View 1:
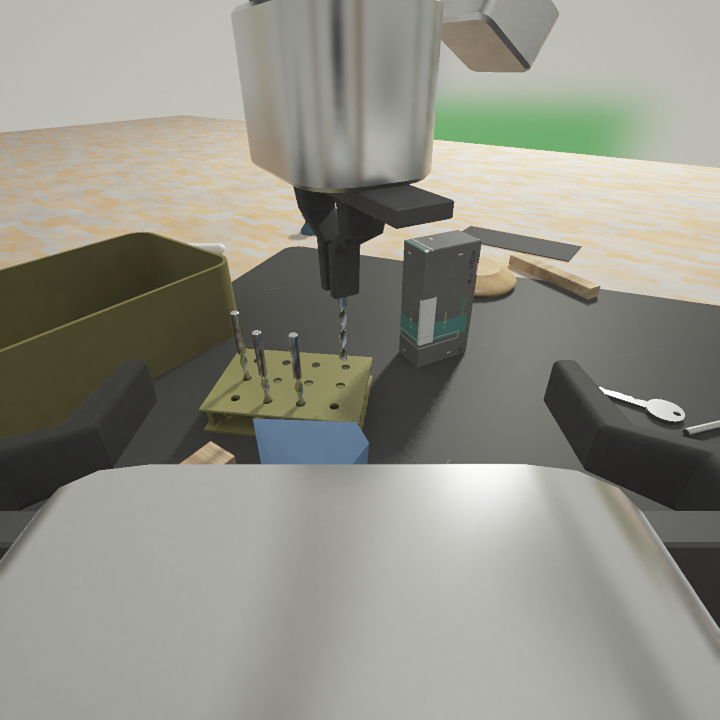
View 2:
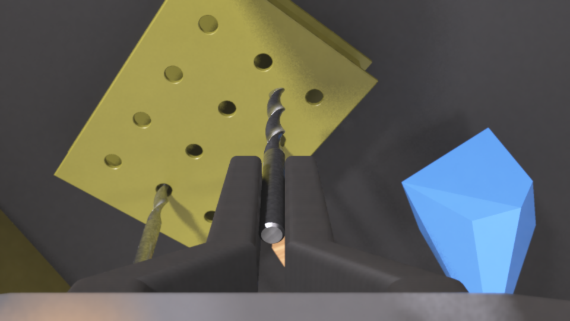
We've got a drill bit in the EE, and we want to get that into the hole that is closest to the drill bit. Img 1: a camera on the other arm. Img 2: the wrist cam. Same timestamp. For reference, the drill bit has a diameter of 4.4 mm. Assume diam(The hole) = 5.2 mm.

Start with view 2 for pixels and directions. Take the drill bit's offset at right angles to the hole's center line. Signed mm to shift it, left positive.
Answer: 3.9 mm
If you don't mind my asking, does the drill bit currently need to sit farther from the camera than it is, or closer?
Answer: farther
